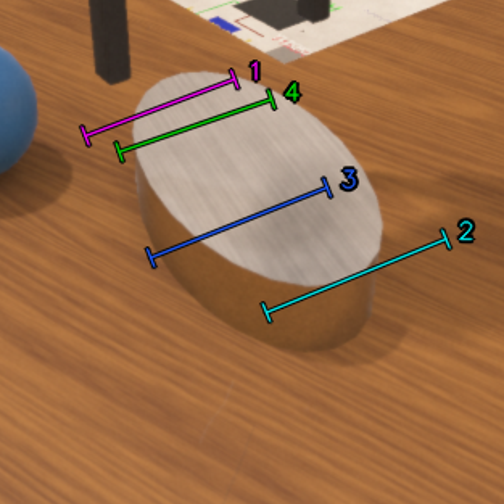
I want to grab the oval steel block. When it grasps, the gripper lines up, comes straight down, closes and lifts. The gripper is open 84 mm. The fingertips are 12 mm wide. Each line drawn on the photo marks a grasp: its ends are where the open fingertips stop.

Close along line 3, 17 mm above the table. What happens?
A finger hits the oval steel block on the way in.
